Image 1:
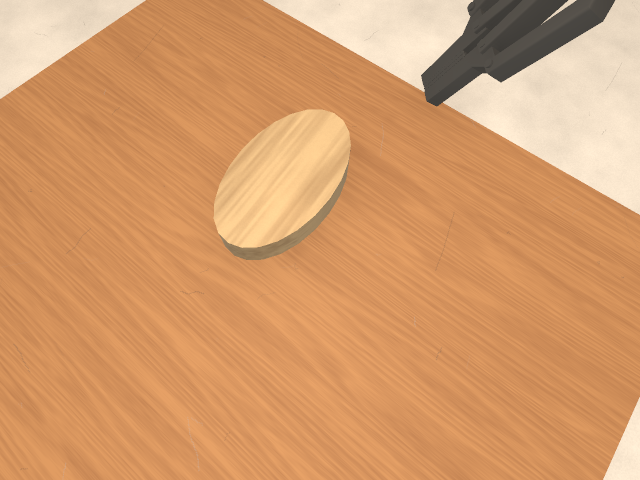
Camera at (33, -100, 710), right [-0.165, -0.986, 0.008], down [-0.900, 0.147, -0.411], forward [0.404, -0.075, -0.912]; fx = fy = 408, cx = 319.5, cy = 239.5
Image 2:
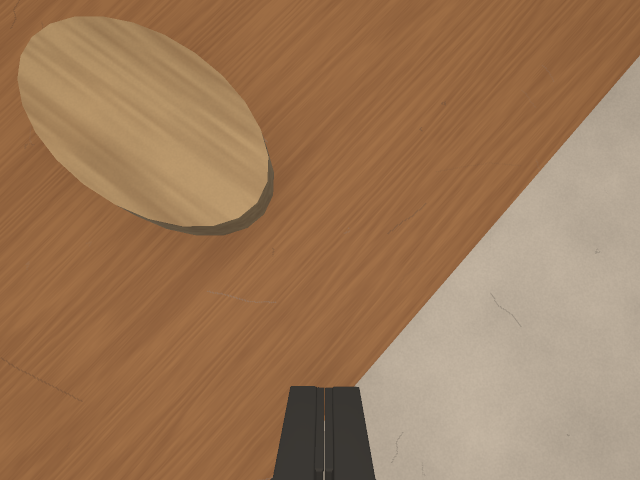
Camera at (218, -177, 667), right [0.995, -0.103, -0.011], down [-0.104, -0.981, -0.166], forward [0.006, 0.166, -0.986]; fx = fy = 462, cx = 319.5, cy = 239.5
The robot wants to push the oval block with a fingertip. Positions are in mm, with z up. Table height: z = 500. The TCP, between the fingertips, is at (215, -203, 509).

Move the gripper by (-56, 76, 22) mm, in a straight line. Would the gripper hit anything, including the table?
No
